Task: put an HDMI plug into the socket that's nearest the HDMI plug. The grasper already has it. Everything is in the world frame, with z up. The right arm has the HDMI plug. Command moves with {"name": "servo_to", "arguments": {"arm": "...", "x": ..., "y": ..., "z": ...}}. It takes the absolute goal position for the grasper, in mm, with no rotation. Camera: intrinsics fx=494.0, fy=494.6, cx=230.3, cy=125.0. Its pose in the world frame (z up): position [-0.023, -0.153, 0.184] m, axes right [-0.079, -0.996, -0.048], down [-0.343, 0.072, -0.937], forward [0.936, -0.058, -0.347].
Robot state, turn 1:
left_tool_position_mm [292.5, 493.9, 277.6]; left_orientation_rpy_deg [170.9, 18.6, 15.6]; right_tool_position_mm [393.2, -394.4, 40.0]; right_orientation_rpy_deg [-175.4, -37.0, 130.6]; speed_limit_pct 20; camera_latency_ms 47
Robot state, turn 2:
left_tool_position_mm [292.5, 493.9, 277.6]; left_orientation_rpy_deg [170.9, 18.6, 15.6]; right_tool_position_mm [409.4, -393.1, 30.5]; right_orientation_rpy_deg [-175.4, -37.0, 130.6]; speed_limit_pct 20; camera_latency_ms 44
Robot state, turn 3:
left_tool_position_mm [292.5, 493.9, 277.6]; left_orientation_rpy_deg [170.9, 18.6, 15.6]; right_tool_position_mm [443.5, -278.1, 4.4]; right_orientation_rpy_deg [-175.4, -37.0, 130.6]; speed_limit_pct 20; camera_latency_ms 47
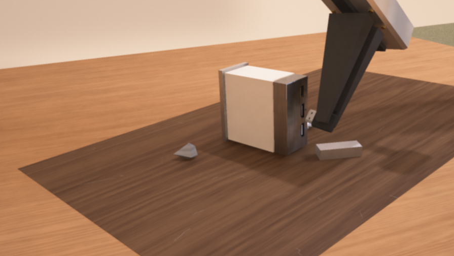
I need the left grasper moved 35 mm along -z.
{"name": "servo_to", "arguments": {"arm": "left", "x": 292.5, "y": 493.9, "z": 242.6}}
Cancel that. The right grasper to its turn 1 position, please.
{"name": "servo_to", "arguments": {"arm": "right", "x": 393.2, "y": -394.4, "z": 40.0}}
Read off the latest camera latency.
47 ms
